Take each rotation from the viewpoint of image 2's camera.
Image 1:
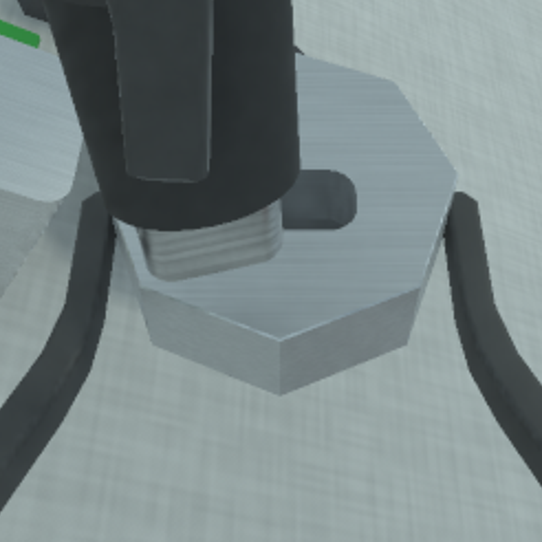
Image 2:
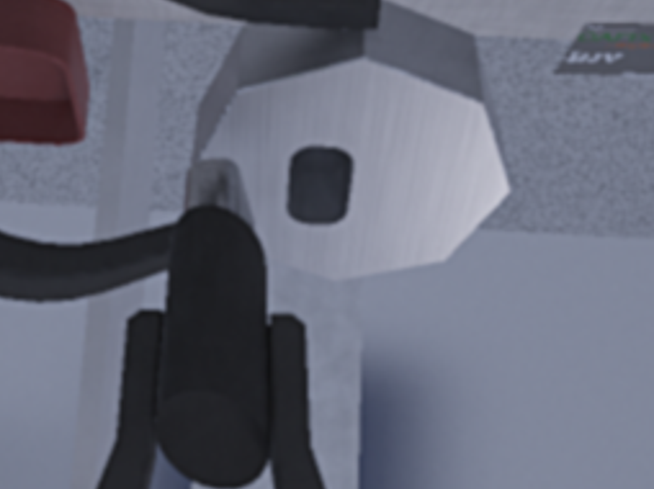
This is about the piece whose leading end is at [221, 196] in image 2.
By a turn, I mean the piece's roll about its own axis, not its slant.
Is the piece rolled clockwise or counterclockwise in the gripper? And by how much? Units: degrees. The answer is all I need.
13.3° counterclockwise

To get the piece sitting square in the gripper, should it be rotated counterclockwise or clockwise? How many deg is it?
13.3° clockwise

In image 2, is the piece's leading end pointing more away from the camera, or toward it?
away
